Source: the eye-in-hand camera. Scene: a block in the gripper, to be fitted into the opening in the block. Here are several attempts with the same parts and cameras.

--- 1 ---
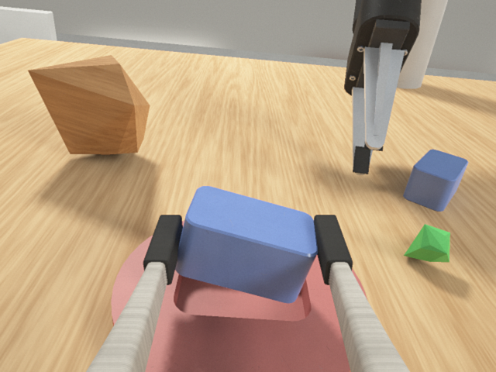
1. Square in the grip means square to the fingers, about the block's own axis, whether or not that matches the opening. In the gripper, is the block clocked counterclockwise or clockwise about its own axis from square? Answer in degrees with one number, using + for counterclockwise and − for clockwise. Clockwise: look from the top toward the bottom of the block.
-5
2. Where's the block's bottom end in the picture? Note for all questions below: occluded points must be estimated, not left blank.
[238, 266]
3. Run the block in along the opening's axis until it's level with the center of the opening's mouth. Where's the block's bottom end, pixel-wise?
[236, 289]
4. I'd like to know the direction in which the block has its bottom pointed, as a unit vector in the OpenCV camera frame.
[-0.26, 0.84, 0.48]

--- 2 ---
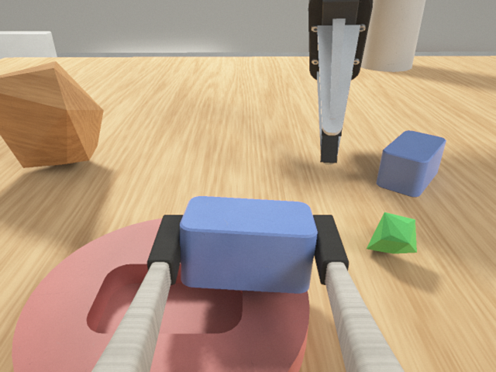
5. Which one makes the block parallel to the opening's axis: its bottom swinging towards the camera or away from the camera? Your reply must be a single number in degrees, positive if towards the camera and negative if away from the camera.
-6
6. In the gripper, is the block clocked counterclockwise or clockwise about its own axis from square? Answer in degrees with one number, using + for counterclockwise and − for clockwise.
-1
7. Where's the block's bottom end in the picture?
[246, 269]
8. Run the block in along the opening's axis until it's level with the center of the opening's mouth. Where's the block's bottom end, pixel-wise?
[246, 278]
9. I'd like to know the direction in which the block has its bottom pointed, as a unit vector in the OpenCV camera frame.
[-0.05, 0.92, 0.39]

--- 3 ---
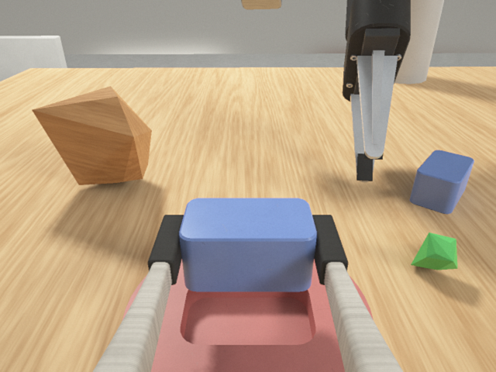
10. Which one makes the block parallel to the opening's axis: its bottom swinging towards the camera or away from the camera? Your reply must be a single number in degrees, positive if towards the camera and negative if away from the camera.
0
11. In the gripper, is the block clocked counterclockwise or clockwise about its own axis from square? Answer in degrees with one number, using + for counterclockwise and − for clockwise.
0
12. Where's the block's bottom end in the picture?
[248, 267]
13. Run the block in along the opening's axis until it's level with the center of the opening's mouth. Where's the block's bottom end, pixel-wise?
[248, 309]
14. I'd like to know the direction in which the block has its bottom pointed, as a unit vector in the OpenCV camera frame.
[0.00, 0.87, 0.49]

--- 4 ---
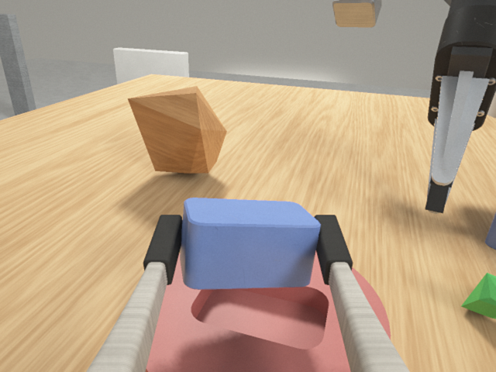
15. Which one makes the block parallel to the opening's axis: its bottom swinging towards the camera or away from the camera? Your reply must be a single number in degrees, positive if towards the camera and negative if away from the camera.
-11
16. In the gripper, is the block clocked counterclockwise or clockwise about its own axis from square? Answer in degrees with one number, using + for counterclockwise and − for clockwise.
14
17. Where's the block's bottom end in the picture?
[243, 270]
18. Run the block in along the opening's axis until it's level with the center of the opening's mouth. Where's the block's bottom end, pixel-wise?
[242, 313]
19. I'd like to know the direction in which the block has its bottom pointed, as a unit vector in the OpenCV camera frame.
[-0.12, 0.96, 0.26]

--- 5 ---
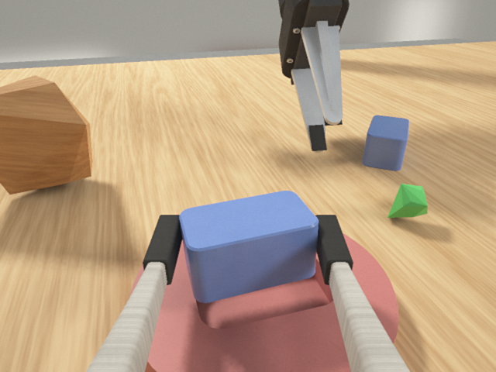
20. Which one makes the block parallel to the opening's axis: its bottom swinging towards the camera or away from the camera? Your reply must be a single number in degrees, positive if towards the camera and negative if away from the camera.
-1
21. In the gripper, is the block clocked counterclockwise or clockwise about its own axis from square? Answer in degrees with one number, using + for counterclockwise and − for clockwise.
17
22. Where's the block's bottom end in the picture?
[249, 267]
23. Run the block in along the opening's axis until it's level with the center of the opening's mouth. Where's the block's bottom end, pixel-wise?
[249, 283]
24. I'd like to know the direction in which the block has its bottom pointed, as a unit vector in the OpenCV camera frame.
[0.04, 0.88, 0.48]

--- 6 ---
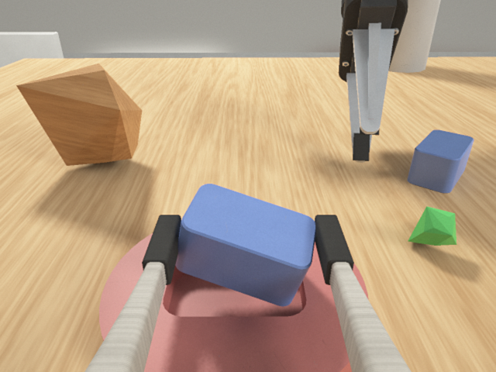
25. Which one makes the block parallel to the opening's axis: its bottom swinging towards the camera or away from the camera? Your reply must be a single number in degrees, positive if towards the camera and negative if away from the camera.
11
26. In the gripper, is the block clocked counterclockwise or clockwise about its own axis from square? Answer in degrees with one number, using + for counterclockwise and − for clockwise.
-14
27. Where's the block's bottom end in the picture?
[239, 262]
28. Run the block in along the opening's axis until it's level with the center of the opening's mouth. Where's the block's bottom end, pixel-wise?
[239, 276]
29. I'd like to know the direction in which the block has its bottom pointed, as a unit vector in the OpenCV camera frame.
[-0.22, 0.75, 0.63]

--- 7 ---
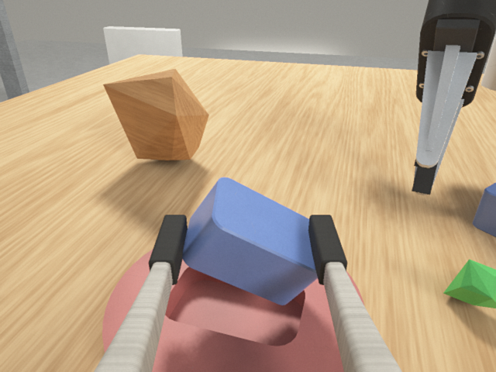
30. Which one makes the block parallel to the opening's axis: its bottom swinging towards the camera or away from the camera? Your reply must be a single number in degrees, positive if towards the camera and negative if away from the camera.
12
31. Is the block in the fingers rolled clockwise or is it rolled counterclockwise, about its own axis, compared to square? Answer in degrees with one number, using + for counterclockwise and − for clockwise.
-3
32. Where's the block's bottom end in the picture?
[238, 259]
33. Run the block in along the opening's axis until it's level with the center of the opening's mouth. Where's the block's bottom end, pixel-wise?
[239, 291]
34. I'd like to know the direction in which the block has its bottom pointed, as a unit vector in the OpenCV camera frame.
[-0.53, 0.65, 0.55]

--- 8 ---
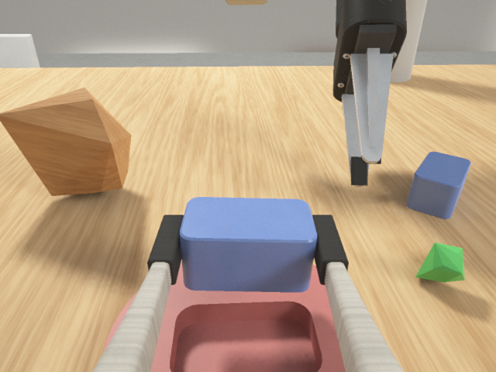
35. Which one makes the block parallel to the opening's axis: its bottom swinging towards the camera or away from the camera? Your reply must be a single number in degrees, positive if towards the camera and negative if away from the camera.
0
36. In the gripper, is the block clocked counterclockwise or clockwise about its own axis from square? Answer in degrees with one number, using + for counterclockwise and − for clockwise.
0
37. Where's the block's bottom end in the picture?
[246, 267]
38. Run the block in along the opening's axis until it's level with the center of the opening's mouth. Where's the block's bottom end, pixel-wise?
[246, 302]
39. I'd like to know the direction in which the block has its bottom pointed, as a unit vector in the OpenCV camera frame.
[-0.03, 0.87, 0.50]
